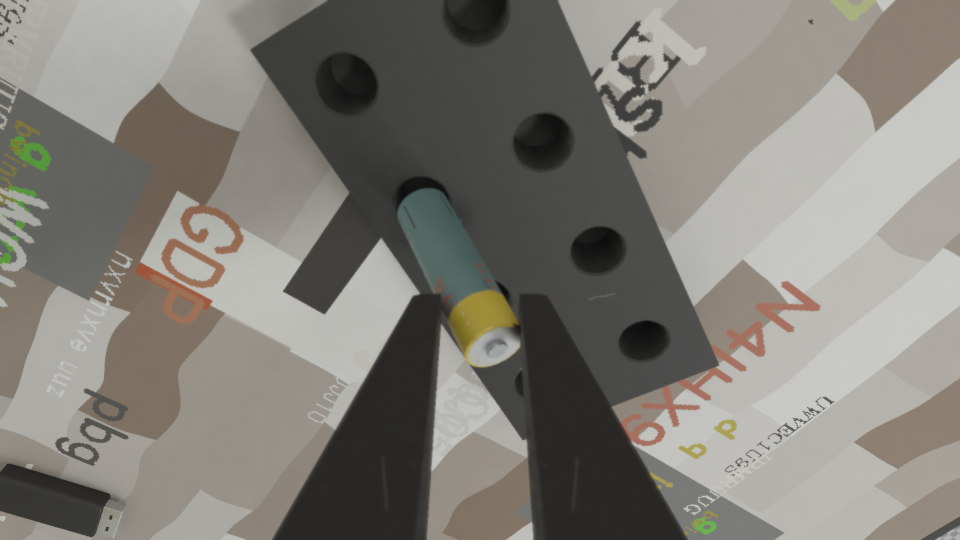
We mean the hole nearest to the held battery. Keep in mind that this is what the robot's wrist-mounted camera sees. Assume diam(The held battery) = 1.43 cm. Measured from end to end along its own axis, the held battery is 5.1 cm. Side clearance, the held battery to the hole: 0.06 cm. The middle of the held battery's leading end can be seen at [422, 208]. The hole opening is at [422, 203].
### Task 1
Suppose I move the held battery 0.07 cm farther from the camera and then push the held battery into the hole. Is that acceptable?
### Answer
Not yet. Swing the held battery's back end 26 degrees left and 10 degrees closer to the camera, pivoting on its tip. Then make that move, and guide it straight in.
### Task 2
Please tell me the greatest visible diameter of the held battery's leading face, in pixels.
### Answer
53
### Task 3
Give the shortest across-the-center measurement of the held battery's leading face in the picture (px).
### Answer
38
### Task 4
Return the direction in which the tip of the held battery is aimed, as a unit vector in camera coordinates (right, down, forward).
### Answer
[-0.38, -0.67, 0.64]
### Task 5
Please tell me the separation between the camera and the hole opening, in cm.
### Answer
17.7 cm
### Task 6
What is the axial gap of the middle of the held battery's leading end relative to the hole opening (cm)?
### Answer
0.46
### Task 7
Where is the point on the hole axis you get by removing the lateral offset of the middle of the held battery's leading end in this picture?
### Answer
[420, 210]
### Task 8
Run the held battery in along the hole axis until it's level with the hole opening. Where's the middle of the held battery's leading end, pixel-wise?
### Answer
[423, 201]
